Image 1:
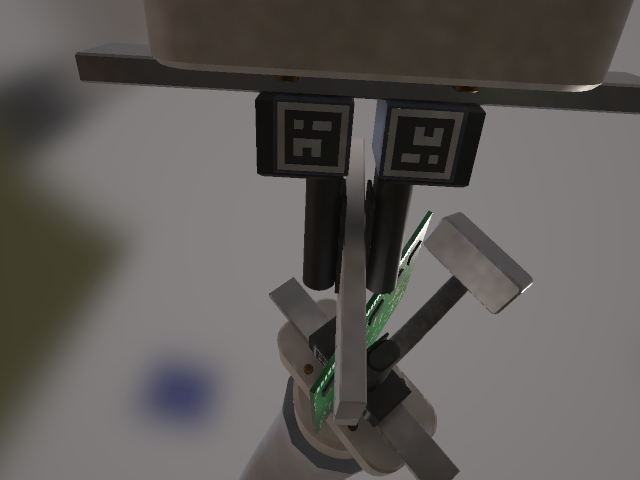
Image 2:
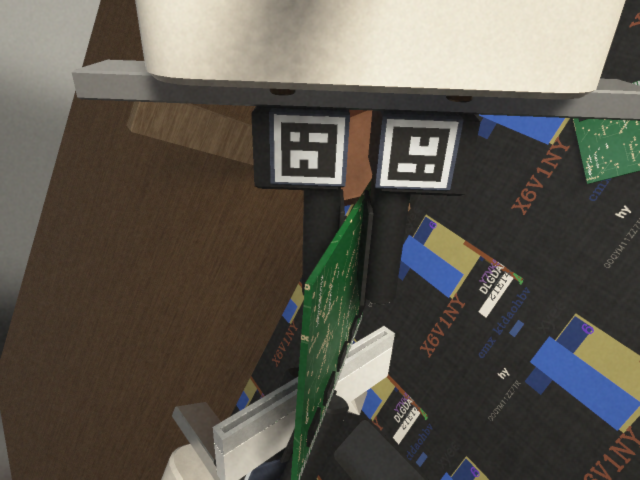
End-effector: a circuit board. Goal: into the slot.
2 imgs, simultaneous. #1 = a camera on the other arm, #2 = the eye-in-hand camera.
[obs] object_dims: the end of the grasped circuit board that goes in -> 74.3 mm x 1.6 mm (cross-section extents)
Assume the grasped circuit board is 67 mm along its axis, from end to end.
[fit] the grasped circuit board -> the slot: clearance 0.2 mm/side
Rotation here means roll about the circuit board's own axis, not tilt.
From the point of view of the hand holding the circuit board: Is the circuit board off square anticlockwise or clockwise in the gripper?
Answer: Clockwise
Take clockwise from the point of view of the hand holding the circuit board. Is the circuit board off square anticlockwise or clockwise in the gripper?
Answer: Clockwise
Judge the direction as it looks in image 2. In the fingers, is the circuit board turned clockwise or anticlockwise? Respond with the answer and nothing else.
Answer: Clockwise
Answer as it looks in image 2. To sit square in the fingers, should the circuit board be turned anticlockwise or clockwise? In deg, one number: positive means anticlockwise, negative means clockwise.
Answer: +17
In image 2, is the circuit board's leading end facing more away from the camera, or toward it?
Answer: Away
